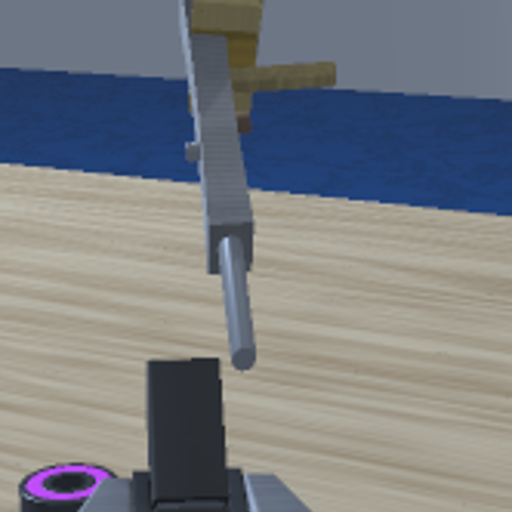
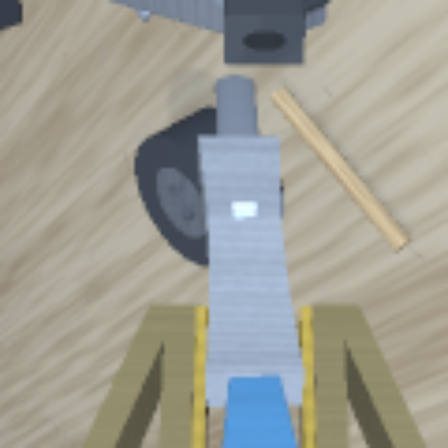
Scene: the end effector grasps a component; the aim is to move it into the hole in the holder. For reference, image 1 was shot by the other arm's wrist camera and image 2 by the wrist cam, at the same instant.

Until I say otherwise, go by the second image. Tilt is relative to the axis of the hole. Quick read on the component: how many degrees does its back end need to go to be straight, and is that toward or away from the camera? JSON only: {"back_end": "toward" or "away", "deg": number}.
{"back_end": "away", "deg": 2}
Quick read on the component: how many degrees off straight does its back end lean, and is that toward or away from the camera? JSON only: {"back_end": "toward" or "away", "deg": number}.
{"back_end": "toward", "deg": 2}
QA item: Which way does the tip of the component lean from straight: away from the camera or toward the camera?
The tip leans 2° away from the camera.
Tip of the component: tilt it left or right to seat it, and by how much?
Right by 3°
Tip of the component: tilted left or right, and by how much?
Left by 3°
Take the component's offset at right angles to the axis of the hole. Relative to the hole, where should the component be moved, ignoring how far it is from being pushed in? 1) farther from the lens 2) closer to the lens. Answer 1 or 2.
2
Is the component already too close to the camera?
No
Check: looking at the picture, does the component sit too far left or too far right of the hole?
Too far left
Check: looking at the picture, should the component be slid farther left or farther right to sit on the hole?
Farther right
